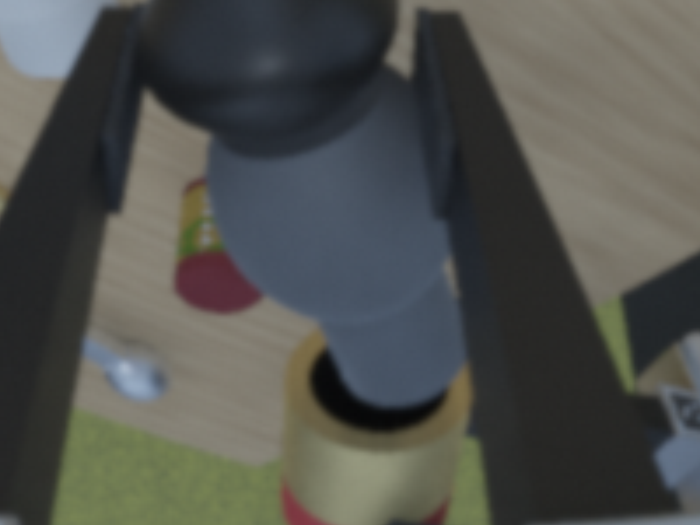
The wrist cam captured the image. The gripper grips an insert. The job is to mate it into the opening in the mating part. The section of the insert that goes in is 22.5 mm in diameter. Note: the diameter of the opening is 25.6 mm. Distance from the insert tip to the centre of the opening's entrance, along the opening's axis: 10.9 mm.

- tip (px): (407, 357)
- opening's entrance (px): (379, 379)
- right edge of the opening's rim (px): (449, 386)
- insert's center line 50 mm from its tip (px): (316, 142)
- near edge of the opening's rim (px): (371, 433)
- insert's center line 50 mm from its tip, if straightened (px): (435, 123)
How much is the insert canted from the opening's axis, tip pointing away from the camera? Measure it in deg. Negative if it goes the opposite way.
3.9
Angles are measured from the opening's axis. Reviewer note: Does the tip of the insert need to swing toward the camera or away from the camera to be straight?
The tip needs to swing 3.9° toward the camera.
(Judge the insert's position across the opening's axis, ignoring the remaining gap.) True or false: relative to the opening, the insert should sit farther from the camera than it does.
True
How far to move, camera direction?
3.7 mm away from the camera.
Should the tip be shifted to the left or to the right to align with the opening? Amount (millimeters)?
left, 4.4 mm
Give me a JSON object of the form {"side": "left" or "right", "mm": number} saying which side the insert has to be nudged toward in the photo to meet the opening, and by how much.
{"side": "left", "mm": 4.4}
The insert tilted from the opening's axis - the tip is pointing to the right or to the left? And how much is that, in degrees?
right, 19.7 degrees
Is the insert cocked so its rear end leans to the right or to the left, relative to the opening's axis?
left
